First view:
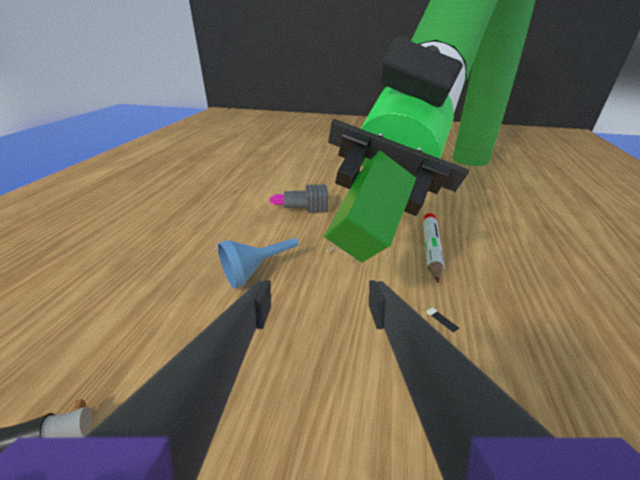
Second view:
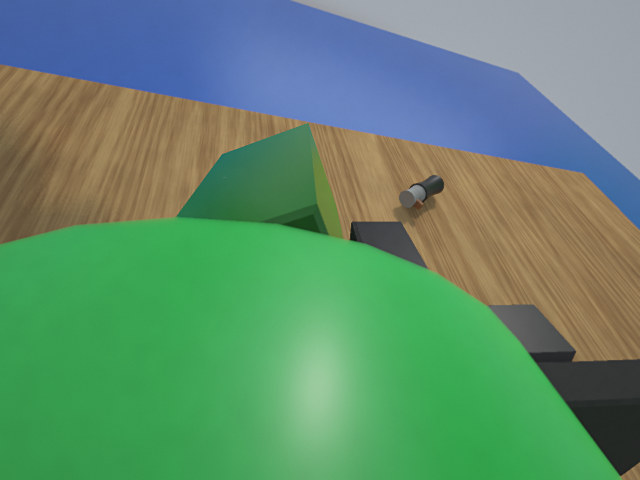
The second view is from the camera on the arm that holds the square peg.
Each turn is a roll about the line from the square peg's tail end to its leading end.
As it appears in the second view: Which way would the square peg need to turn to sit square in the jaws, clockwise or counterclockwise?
clockwise

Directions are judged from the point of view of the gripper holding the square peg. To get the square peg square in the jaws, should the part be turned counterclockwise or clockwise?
clockwise

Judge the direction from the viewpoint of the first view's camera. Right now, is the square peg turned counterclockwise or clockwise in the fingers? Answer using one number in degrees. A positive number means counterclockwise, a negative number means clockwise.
-20
